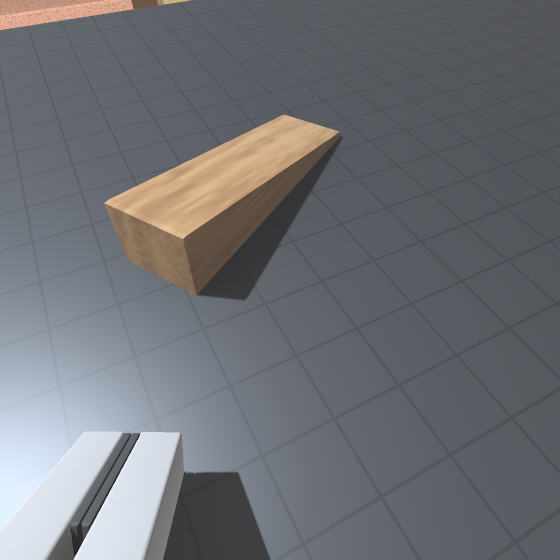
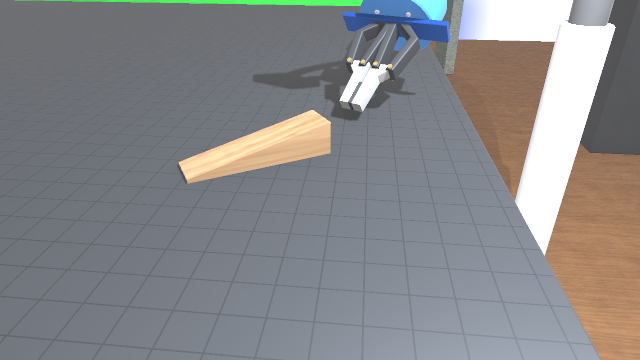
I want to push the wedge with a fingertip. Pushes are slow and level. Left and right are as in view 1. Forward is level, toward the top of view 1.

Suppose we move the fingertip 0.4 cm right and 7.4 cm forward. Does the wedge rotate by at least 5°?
No.

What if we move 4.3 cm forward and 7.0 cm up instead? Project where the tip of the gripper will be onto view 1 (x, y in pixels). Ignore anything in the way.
[83, 50]
